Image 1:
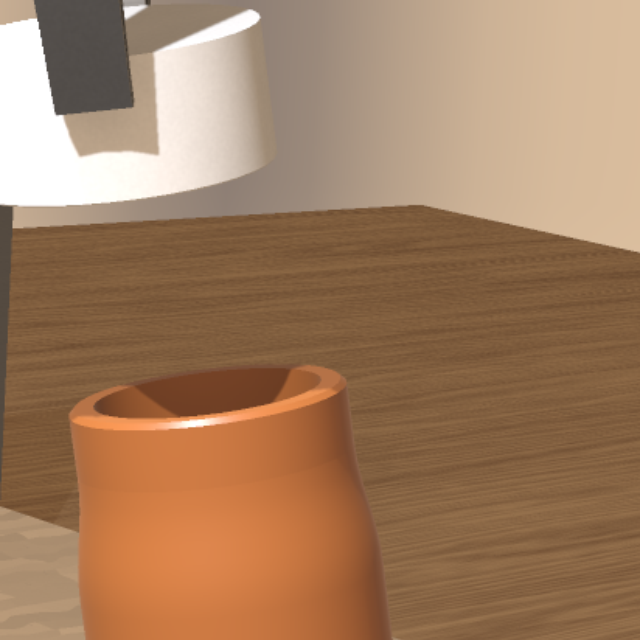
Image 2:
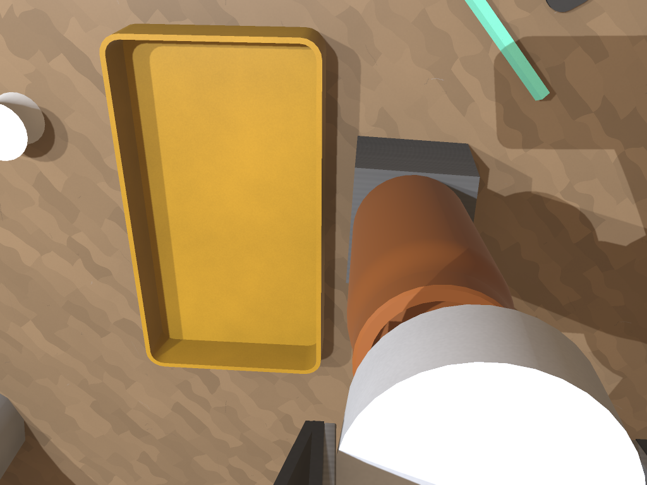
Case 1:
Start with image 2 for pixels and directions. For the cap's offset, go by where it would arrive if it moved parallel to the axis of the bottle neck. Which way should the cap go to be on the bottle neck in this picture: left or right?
left
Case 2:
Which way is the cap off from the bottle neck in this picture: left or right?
right
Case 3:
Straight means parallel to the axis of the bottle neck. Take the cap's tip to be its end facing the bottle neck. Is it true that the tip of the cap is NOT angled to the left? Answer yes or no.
yes
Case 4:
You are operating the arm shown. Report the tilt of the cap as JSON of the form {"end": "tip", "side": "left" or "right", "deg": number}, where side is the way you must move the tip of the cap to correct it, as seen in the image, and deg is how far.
{"end": "tip", "side": "left", "deg": 4.3}
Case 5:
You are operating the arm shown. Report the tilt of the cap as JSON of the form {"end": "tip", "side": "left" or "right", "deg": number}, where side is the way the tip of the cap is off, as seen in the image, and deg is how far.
{"end": "tip", "side": "right", "deg": 4.3}
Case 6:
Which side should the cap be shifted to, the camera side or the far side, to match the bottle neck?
The far side, 8 mm.
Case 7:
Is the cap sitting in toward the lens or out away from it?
in
